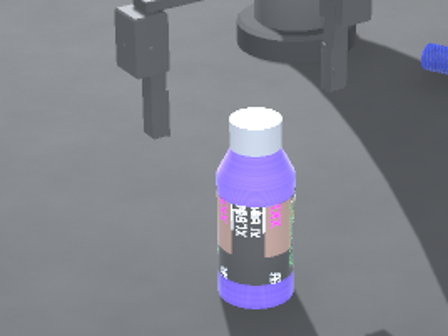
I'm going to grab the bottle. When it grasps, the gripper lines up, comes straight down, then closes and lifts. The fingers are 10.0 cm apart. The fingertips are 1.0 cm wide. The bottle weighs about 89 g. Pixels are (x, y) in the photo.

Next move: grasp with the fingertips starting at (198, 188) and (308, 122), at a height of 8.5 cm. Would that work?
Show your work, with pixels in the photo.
Way in: clear.
The fingers overlap it by 2.1 cm from their tips.
Width at the pads: 3.0 cm
Once gripped, the pads press on it about 25° from head-on.
Weight: about 89 g
Center of mass: (255, 216), 0.0 cm horizontally from the middle of where it's gripped
The pads can hold that.
Answer: Yes.
